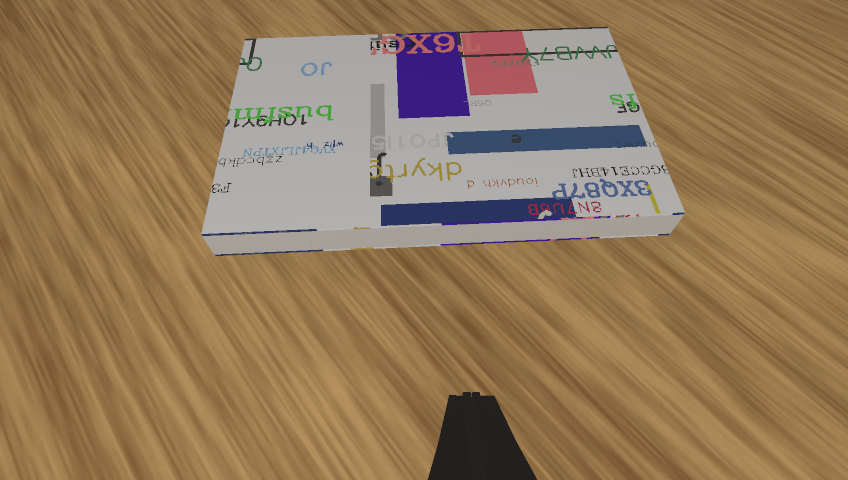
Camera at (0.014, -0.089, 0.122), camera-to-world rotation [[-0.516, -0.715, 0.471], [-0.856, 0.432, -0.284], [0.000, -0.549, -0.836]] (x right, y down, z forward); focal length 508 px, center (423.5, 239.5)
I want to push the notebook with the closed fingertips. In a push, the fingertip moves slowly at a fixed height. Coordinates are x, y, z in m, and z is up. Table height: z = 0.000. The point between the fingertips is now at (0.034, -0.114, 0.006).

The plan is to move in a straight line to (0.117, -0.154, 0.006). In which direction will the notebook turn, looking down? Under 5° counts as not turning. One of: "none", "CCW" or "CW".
none

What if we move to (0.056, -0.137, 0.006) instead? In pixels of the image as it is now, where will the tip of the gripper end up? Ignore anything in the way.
(499, 291)

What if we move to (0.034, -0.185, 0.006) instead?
(694, 270)
